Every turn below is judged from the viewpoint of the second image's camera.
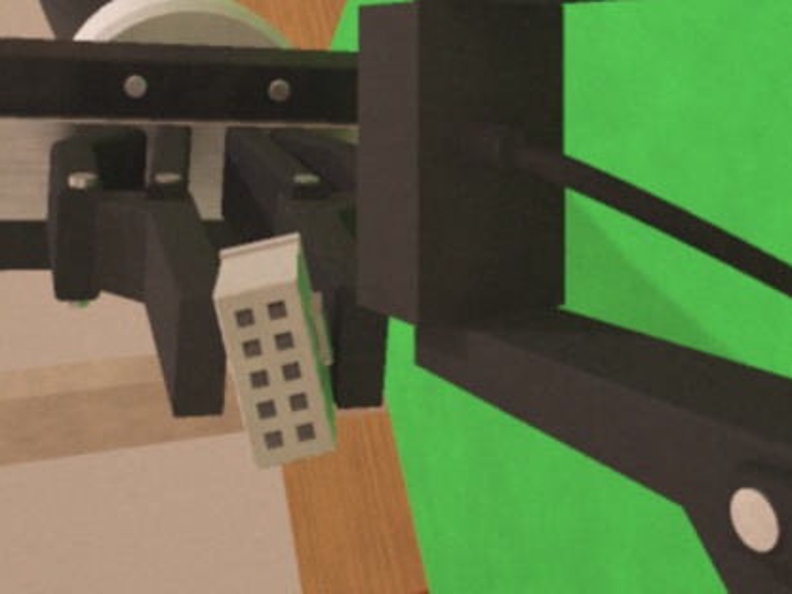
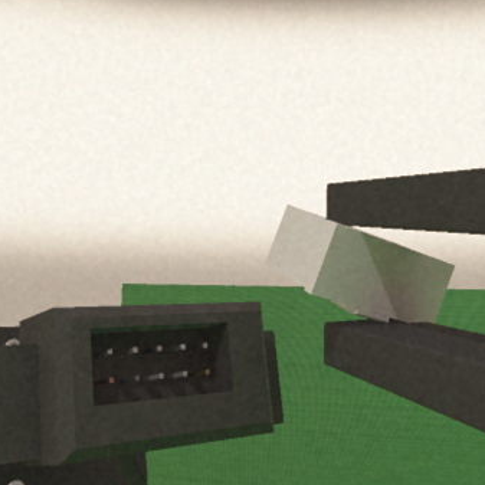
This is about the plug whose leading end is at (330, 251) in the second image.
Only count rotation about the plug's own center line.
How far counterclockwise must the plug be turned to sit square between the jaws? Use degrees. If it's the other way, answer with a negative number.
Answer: 16
